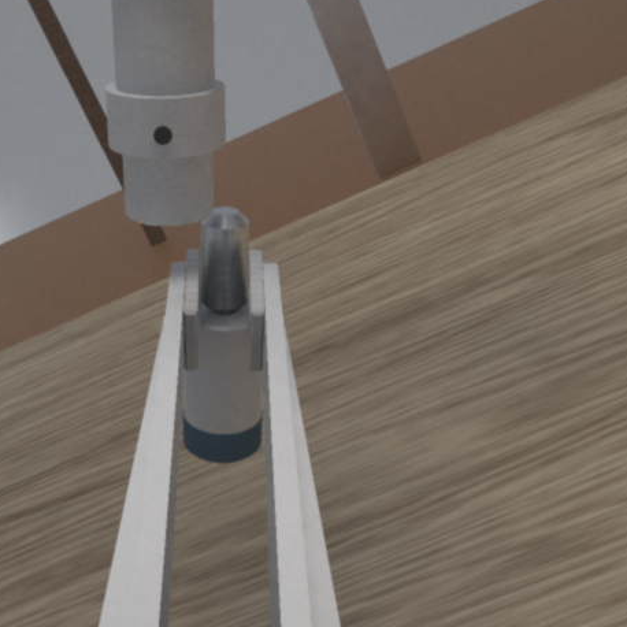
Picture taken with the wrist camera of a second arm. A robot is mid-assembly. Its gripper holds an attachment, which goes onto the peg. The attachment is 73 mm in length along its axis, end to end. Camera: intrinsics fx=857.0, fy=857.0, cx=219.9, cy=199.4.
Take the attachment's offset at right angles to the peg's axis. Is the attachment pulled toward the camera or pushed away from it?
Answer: pulled

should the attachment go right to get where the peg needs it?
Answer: yes
